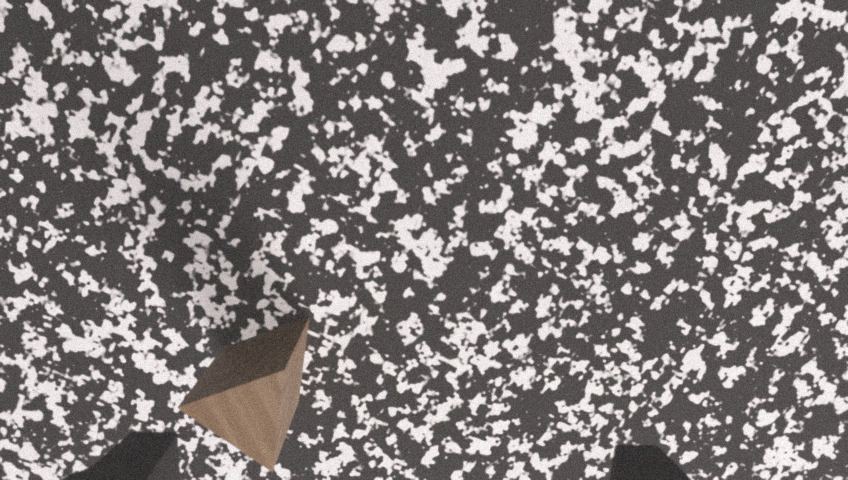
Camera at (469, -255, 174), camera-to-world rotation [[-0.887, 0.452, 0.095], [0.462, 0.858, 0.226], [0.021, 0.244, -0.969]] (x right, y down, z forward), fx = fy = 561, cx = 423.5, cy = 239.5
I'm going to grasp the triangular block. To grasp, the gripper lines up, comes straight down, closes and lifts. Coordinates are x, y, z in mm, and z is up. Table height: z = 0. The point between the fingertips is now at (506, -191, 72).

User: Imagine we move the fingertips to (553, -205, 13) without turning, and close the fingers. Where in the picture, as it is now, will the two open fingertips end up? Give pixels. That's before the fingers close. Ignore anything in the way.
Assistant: (100, 369) and (391, 378)

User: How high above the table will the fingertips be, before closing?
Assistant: 13 mm

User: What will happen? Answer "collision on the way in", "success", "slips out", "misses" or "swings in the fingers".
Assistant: success

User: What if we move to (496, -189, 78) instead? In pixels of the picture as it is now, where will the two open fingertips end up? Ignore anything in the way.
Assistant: (216, 464) and (674, 476)

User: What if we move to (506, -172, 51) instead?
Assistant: (253, 464) and (611, 473)

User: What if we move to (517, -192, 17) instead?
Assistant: (219, 355) and (515, 364)

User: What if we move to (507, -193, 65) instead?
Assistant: (179, 434) and (590, 445)

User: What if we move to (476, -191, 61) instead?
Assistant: (315, 370) and (718, 383)

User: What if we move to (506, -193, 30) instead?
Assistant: (233, 358) and (557, 368)
